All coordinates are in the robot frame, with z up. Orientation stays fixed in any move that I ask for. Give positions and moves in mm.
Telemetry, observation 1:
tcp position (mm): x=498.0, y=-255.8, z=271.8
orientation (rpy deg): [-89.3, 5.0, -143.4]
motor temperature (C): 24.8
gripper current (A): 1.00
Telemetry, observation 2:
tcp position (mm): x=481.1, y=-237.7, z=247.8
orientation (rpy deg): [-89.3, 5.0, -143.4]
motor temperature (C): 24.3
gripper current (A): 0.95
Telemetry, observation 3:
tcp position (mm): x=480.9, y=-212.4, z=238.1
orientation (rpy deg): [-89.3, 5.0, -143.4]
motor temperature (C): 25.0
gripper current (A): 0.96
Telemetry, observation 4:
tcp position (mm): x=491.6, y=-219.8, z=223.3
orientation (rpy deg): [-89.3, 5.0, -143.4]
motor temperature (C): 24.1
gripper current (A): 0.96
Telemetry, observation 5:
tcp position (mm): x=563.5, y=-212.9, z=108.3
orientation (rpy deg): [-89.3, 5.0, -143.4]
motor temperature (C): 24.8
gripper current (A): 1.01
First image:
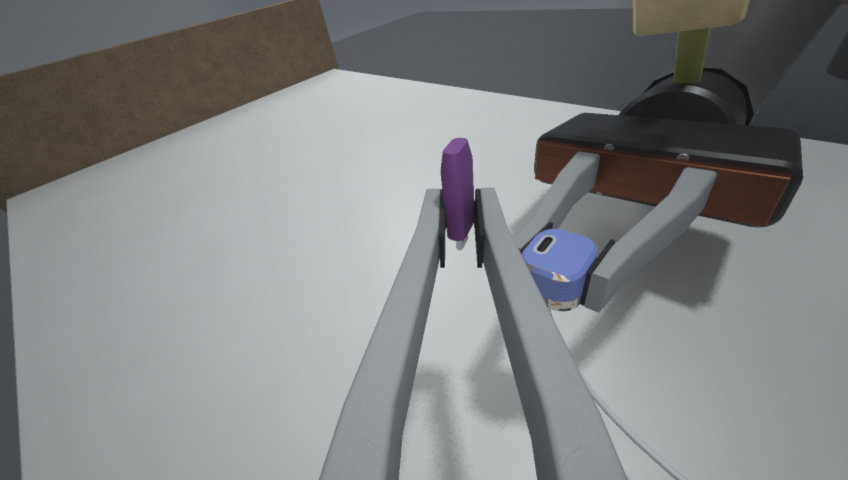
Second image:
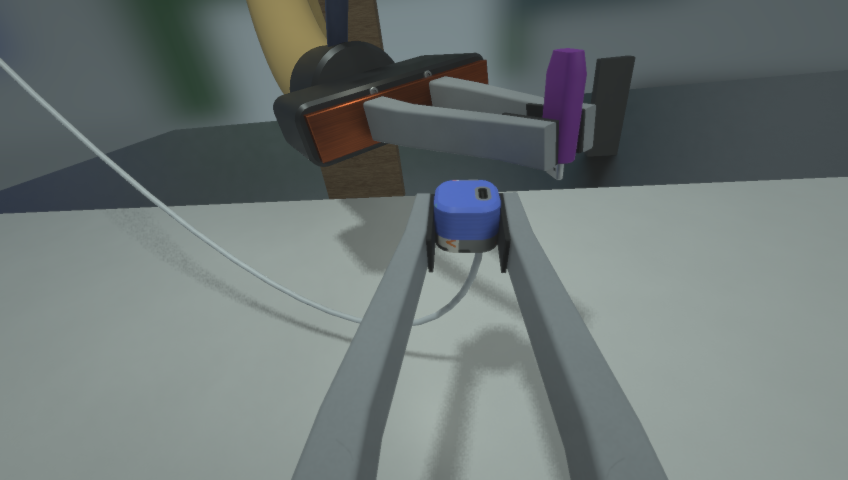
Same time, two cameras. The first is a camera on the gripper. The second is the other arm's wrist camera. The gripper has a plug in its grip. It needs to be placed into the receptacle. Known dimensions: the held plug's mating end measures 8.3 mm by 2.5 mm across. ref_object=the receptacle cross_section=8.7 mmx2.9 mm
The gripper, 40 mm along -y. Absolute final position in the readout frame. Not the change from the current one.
x=563.5, y=-252.9, z=108.3
